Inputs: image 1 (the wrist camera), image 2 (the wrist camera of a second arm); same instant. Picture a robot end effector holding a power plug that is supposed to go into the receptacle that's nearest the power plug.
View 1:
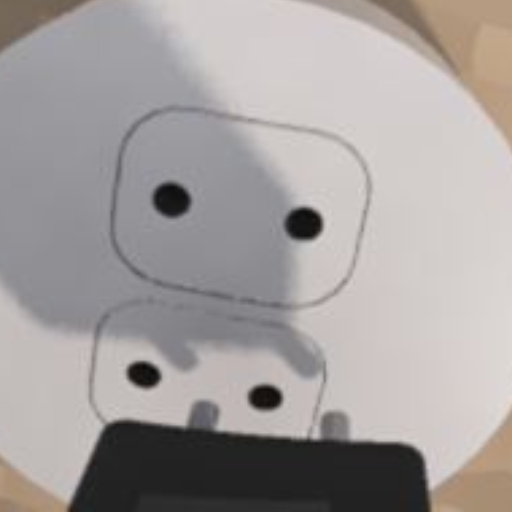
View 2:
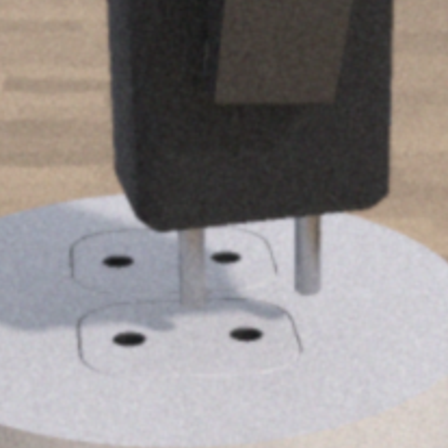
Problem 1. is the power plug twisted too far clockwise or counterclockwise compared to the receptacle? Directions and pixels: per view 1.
counterclockwise
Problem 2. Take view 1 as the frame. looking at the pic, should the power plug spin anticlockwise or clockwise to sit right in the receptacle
clockwise
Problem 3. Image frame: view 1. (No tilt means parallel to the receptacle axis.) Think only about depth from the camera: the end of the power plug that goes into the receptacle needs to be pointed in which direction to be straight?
Away from the camera
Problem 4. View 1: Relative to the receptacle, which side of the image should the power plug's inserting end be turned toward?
Left
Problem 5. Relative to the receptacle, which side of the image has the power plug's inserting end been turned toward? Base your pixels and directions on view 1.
Right
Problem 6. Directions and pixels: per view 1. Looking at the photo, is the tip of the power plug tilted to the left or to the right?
To the right.
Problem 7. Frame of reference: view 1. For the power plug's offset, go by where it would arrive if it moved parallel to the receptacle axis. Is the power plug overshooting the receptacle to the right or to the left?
right
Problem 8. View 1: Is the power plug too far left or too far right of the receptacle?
right
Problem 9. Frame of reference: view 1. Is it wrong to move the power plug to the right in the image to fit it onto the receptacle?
Yes
